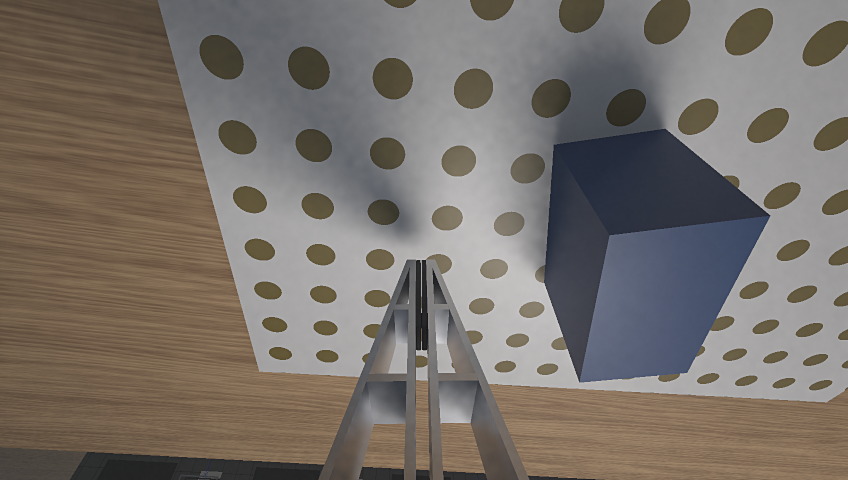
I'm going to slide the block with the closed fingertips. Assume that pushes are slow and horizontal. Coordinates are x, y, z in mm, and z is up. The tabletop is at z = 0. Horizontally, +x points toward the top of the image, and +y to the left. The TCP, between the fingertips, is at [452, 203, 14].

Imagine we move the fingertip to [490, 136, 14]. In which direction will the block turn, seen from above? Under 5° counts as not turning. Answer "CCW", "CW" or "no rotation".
CW

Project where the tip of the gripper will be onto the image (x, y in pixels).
[632, 187]

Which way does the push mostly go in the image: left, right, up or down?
right

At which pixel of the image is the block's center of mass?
[621, 259]
